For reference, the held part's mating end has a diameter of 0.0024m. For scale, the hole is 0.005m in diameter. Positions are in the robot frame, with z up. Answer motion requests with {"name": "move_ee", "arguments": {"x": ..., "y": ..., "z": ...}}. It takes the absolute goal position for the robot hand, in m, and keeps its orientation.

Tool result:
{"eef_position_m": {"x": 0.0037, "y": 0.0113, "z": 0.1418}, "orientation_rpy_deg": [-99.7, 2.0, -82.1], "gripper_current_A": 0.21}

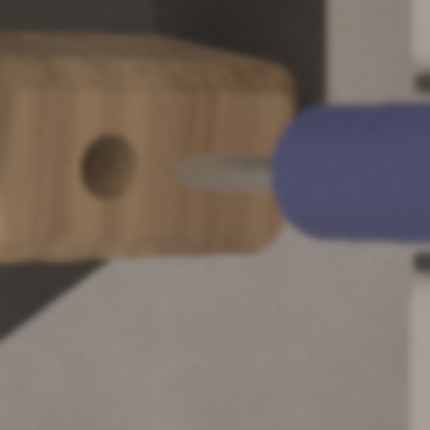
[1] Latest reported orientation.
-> [-99.7, 2.0, -82.1]
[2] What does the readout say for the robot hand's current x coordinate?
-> 0.0037
